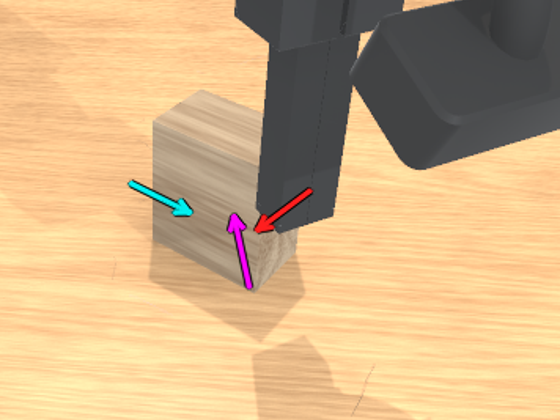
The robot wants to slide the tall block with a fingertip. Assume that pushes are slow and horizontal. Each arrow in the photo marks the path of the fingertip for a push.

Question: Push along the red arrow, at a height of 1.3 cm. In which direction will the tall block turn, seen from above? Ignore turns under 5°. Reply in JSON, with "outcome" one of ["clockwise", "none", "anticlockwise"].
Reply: {"outcome": "clockwise"}
